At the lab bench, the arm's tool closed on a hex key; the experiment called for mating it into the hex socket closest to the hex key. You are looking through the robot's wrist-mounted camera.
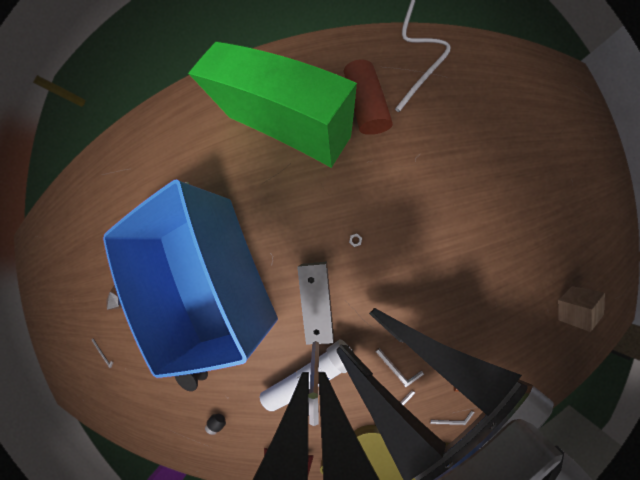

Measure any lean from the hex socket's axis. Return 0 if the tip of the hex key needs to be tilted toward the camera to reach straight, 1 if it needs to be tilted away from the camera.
1
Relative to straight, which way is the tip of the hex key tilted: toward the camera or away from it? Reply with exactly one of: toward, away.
toward
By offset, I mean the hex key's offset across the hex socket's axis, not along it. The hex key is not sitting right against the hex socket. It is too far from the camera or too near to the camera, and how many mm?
Too near to the camera, by 3 mm.
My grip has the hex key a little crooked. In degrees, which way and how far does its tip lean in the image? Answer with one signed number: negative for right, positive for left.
5°
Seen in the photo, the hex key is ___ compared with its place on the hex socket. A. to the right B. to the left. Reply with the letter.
A
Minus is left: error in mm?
1 mm
